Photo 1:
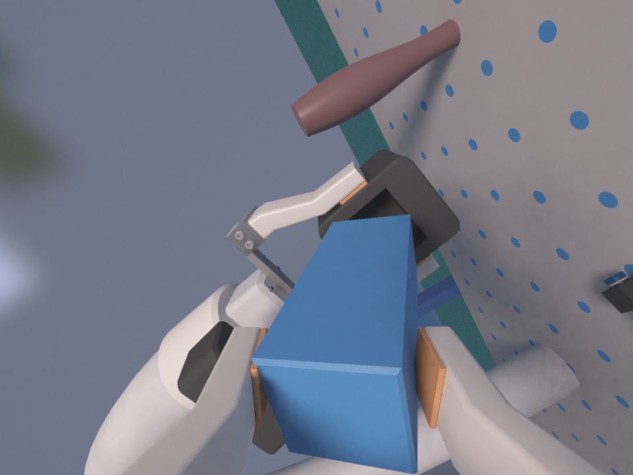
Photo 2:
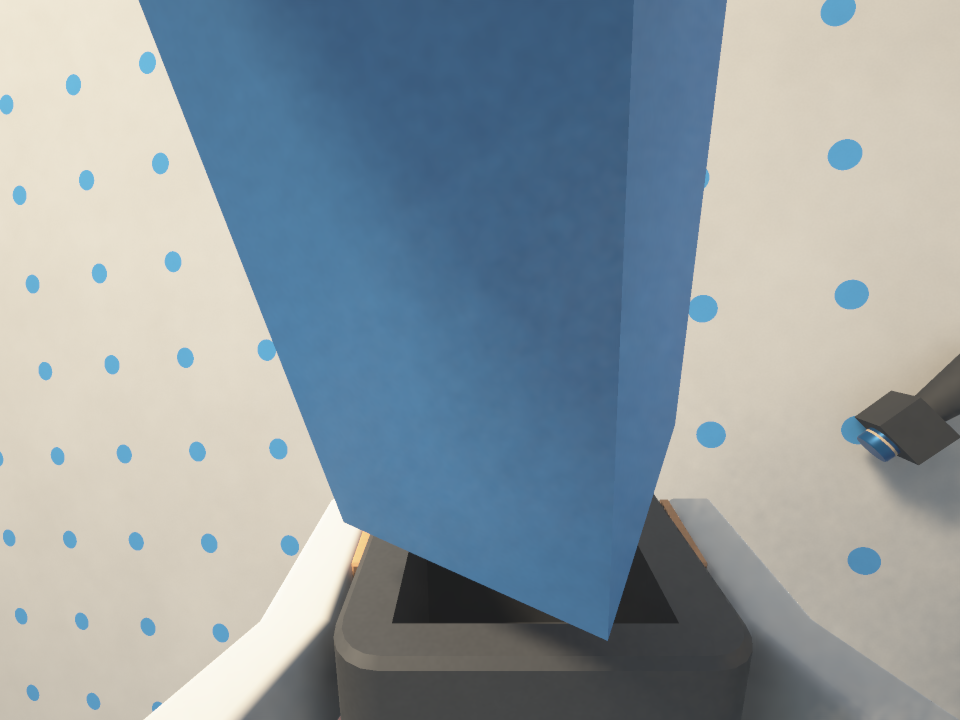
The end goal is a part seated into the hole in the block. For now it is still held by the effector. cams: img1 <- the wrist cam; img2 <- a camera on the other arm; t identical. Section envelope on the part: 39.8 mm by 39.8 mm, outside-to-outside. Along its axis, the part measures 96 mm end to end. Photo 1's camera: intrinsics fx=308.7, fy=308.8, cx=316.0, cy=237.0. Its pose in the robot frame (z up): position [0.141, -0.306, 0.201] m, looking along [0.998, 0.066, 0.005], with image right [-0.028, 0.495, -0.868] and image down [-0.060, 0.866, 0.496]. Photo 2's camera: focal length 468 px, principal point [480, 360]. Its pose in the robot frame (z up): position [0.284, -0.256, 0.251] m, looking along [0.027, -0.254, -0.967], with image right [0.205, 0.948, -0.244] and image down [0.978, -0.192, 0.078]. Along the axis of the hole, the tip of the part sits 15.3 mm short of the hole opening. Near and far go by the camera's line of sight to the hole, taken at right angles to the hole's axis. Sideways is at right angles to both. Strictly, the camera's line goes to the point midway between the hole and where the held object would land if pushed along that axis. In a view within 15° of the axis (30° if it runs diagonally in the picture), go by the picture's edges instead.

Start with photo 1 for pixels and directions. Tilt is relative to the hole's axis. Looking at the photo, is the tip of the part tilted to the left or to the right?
To the right.

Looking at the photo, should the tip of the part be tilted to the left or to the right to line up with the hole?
To the left.

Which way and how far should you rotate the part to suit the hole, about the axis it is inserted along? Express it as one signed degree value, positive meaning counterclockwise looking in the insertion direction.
+30°

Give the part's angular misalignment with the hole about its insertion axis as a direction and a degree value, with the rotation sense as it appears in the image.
clockwise 30 deg

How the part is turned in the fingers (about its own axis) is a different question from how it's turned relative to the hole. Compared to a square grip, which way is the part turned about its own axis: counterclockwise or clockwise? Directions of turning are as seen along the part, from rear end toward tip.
counterclockwise
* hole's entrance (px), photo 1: [379, 236]
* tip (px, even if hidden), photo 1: [375, 251]
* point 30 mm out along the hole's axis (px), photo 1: [392, 257]
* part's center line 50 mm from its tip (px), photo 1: [361, 310]
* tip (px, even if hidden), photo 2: [520, 475]
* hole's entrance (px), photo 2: [522, 536]
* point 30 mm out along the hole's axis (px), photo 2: [526, 378]
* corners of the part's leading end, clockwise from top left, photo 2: [477, 390], [665, 432], [600, 632], [356, 524]
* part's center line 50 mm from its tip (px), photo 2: [486, 137]
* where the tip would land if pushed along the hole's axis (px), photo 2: [518, 558]
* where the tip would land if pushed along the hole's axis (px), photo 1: [370, 241]

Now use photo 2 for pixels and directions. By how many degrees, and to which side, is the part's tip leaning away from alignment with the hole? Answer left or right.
5 degrees, right

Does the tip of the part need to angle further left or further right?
Further left
